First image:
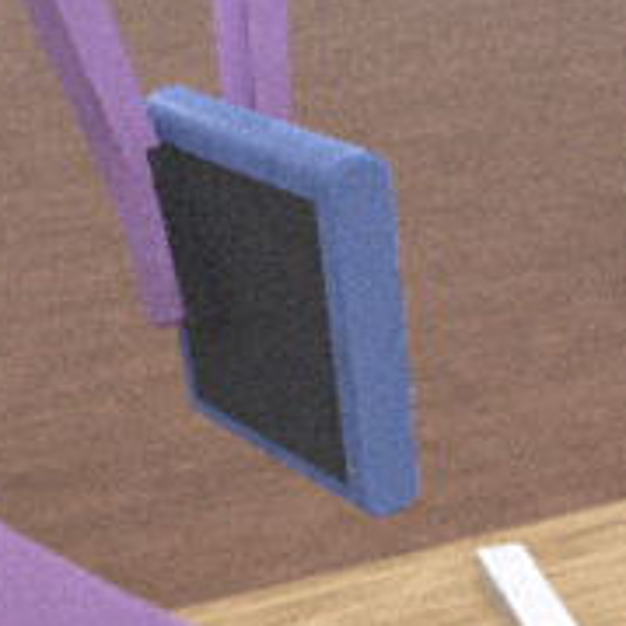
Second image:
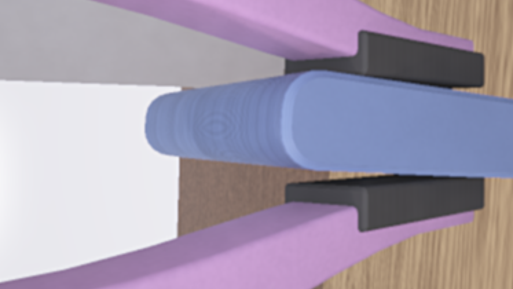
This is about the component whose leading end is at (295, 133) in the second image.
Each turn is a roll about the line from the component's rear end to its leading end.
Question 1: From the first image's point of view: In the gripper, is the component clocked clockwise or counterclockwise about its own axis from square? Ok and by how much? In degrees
4° counterclockwise
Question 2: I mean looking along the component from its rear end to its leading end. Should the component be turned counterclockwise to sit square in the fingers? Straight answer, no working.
Yes
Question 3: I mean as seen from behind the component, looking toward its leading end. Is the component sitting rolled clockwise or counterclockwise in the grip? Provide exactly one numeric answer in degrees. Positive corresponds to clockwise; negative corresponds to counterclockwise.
+4
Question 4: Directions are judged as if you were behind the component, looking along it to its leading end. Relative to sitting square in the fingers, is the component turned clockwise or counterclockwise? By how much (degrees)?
4° clockwise
